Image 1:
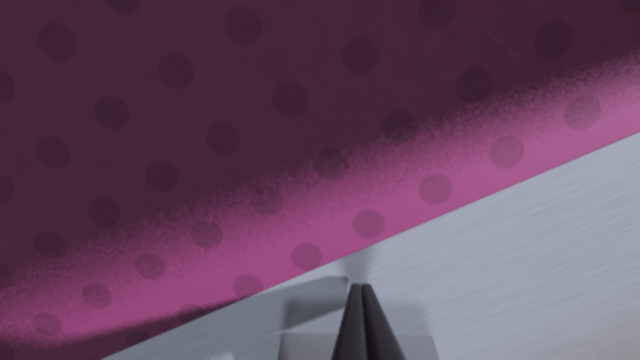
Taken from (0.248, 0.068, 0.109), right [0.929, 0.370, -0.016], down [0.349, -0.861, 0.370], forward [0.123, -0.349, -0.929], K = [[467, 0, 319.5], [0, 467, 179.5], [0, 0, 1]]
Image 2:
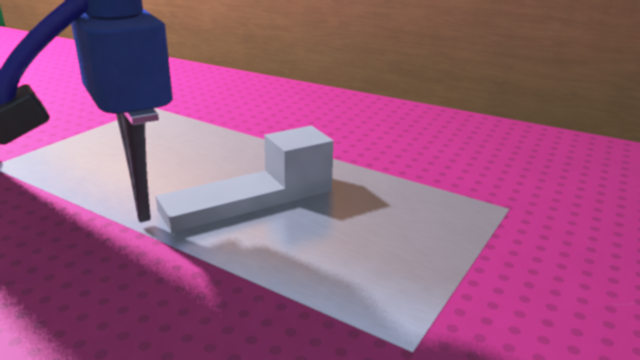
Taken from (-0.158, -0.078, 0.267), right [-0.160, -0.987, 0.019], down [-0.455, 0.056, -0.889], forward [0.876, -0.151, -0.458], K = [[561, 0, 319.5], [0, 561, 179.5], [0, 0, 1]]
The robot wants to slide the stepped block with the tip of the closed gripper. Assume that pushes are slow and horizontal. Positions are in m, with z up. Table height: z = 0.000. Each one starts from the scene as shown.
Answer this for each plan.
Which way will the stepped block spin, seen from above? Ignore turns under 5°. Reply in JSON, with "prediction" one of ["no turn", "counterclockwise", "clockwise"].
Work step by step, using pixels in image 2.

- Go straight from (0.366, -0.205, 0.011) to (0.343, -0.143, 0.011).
Center of mass: (270, 176)
Path: (354, 162) to (299, 175)
Looking along the push, its line passes 0.003 m right of the center of mass.
That leaves almost no lever to turn it.
Answer: {"prediction": "no turn"}

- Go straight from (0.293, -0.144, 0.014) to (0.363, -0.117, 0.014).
Center of mass: (270, 176)
Path: (306, 197) to (271, 165)
Looking along the push, its line passes 0.016 m right of the center of mass.
Pushing on the right turns it counterclockwise.
Answer: {"prediction": "counterclockwise"}

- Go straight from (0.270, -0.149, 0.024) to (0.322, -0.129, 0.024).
Center of mass: (270, 176)
Path: (316, 199) to (287, 174)
Looking along the push, its line passes 0.013 m right of the center of mass.
Pushing on the right turns it counterclockwise.
Answer: {"prediction": "counterclockwise"}

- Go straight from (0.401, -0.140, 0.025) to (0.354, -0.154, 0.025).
Center of mass: (270, 176)
Path: (289, 140) to (308, 157)
Looking along the push, its line passes 0.047 m left of the center of mass.
Pushing on the left turns it clockwise.
Answer: {"prediction": "clockwise"}

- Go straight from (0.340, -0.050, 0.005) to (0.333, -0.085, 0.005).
Center of mass: (270, 176)
Path: (205, 187) to (241, 189)
The line of the push goes through the center of mass.
The fingertip meets that side 58° from head-on, so it slides along it, and the force ends up right of the center of mass.
That turns it counterclockwise.
Answer: {"prediction": "counterclockwise"}

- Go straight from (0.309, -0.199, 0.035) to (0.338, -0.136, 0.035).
Center of mass: (270, 176)
Path: (362, 166) to (292, 156)
Looking along the push, its line passes 0.019 m right of the center of mass.
Pushing on the right turns it counterclockwise.
Answer: {"prediction": "counterclockwise"}

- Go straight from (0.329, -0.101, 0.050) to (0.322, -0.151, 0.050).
Center of mass: (270, 176)
Path: (256, 147) to (310, 147)
The line of the push goes through the center of mass.
That leaves almost no lever to turn it.
Answer: {"prediction": "no turn"}

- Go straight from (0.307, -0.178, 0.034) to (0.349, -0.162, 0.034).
Center of mass: (270, 176)
Path: (341, 169) to (317, 151)
Looking along the push, its line passes 0.054 m right of the center of mass.
Pushing on the right turns it counterclockwise.
Answer: {"prediction": "counterclockwise"}
